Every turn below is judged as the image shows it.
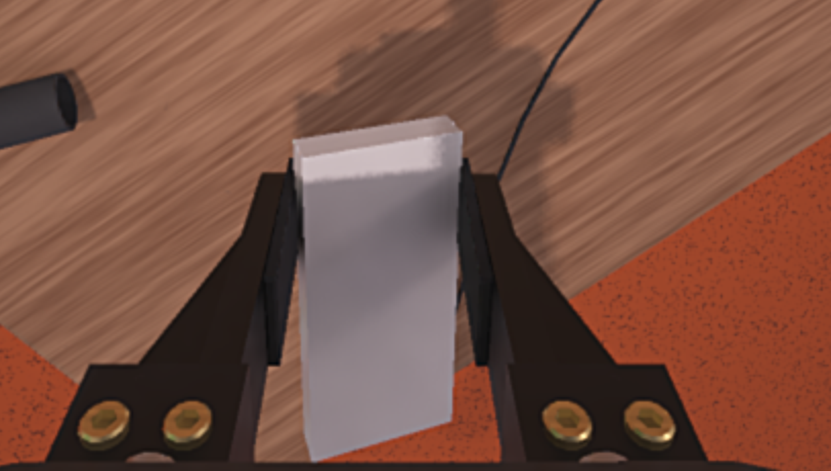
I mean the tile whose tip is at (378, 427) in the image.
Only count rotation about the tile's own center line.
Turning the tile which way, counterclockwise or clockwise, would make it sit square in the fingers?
Clockwise
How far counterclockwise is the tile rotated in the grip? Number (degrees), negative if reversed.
18
